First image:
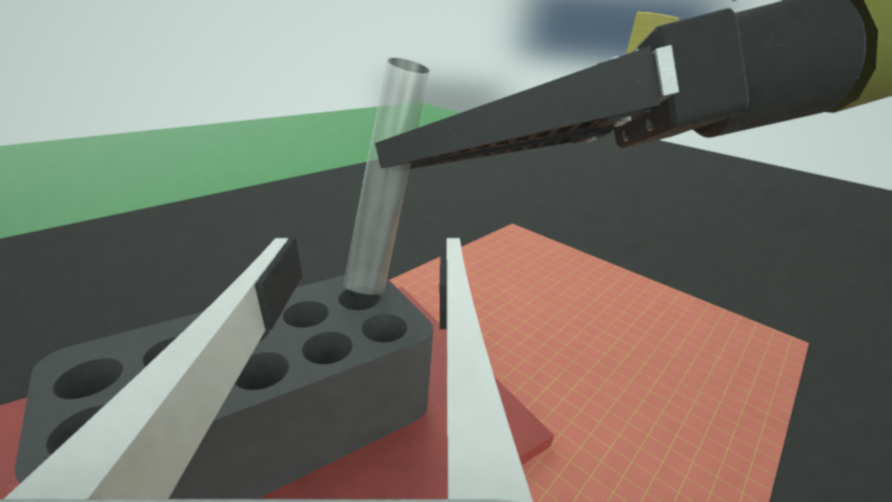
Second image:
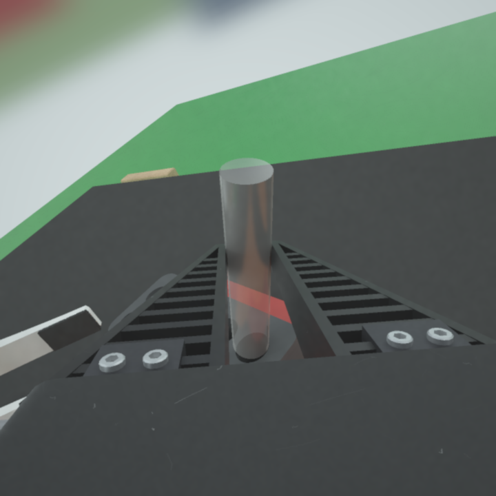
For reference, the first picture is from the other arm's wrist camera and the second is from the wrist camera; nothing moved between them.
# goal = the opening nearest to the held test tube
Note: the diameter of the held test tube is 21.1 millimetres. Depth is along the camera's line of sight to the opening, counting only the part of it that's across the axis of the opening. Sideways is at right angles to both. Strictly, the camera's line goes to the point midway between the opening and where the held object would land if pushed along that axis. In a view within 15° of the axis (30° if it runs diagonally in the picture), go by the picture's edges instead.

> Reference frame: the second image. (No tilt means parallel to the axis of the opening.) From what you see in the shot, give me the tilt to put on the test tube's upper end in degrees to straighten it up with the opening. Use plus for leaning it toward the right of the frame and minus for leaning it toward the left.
-17.2°

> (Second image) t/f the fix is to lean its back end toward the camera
false

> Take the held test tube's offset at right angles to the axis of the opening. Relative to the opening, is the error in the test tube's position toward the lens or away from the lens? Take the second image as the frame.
Toward the lens

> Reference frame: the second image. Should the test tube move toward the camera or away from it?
away

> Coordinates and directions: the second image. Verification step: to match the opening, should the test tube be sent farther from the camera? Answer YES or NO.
YES
